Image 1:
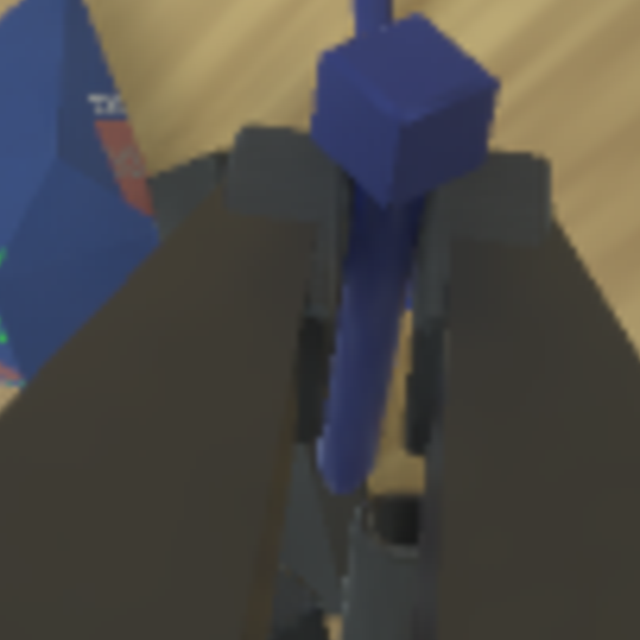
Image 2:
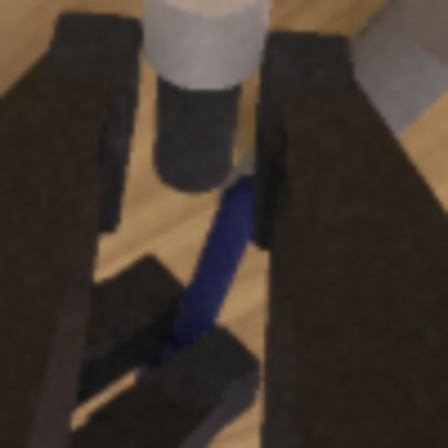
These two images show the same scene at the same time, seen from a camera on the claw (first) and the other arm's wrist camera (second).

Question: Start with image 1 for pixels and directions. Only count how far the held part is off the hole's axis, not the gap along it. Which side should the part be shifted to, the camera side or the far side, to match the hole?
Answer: The camera side, 3.0 mm.

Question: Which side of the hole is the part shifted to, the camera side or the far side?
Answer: The far side, 3.0 mm.

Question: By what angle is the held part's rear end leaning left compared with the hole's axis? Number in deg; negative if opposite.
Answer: -2

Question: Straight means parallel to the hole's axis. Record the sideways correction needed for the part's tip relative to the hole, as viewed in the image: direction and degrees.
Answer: Right, 2°

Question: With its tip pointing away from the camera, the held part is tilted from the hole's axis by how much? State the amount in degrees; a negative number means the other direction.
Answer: 11

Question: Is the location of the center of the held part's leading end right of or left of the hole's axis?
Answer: left

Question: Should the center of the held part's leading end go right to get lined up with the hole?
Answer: yes

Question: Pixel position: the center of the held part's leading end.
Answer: (342, 480)

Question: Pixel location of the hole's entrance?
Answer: (408, 522)

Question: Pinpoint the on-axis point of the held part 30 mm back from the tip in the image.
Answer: (394, 167)

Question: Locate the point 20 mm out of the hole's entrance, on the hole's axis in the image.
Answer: (440, 285)

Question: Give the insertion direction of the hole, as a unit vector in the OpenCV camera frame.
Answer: [-0.06, 0.83, 0.56]

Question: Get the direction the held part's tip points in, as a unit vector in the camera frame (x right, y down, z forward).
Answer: [-0.07, 0.70, 0.71]

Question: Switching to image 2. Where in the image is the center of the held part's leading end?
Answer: (249, 183)

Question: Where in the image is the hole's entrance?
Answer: (191, 165)

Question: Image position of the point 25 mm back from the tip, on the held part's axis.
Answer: (189, 335)

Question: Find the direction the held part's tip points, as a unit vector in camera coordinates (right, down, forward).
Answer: [0.19, -0.72, -0.67]

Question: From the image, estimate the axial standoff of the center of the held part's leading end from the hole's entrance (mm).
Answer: 0.4 mm

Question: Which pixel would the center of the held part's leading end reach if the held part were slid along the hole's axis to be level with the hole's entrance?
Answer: (249, 180)

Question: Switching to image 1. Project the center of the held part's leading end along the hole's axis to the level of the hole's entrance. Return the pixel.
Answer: (342, 484)
